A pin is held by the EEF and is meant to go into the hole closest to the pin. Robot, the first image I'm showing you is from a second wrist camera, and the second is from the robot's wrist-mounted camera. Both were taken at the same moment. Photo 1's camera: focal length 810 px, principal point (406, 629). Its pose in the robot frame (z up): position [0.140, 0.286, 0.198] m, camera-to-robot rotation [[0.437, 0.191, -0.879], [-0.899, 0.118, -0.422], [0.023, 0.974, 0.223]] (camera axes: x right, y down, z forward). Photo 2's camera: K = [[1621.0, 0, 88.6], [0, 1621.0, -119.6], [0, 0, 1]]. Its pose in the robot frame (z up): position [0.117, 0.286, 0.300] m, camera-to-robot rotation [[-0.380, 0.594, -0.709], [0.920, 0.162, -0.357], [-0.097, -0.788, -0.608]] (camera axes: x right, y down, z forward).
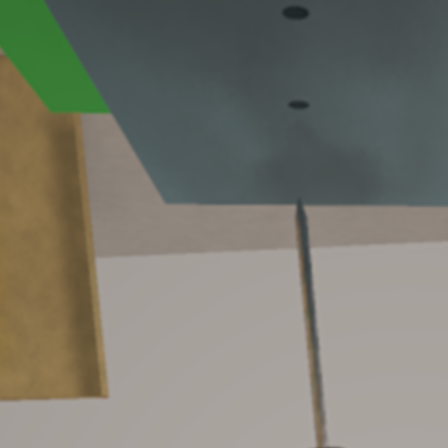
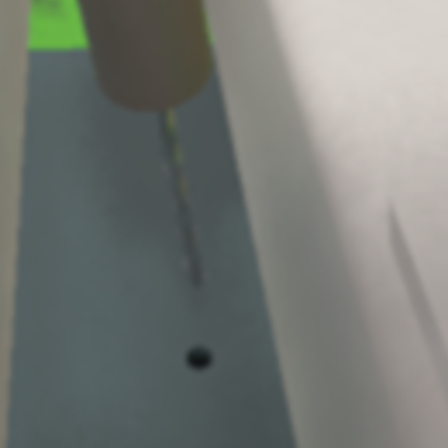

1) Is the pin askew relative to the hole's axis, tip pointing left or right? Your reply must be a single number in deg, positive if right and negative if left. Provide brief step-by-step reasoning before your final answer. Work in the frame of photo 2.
Tip at (198, 289)
30 mm back along its center line: (164, 117)
If it were straight, that would be at (180, 84)
The difference has a component of 19.0 px left
At about 10.87 px/mm, that's 19.0 / 10.87 = 1.7 mm
Its tail end leans asin(1.7 / 30) = 3° that way, so its tip points right
Final answer: 3

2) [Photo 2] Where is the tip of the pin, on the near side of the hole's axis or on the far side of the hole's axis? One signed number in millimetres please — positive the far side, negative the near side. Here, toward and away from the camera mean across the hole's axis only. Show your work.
Photo 2: tip at (198, 289), hole at (199, 358)
Photo 1: tip at (298, 197), hole at (298, 105)
Let g be the gap along the axis, d the offset away from photo 2's camera, and s the offset to the right in photo 2
s ≈ 0.6 mm
In photo 2 it looks 6.9 mm out along the axis: 0.59 g + 0.81 d = 6.9
In photo 1 it looks 11.2 mm out along the axis: 0.94 g + 0.34 d + 0.02 s = 11.2
Solving: g = 12.0 mm, d = -0.2 mm
Final answer: -0.2

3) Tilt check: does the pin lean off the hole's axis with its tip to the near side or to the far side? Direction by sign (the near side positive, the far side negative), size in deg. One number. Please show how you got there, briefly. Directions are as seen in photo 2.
Tip at (198, 289)
30 mm back along its center line: (164, 117)
If it were straight, that would be at (180, 84)
The difference has a component of 29.7 px to the near side
At about 7.81 px/mm, that's 29.7 / 7.81 = 3.8 mm
Its tail end leans asin(3.8 / 30) = 7° that way, so its tip points to the far side
Final answer: -7
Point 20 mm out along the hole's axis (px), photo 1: (306, 257)
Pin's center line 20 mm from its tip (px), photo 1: (312, 340)
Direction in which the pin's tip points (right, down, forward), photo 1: [-0.09, -0.99, -0.10]
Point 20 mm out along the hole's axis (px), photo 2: (188, 238)
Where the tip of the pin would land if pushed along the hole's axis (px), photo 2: (204, 359)
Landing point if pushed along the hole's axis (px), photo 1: (294, 104)
